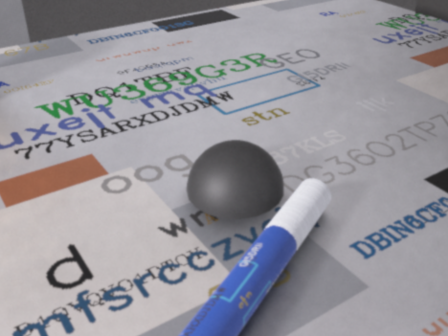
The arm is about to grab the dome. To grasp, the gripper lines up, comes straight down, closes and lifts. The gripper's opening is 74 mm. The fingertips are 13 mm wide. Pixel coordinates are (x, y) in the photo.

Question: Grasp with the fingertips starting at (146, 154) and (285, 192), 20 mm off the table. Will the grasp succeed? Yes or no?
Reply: No
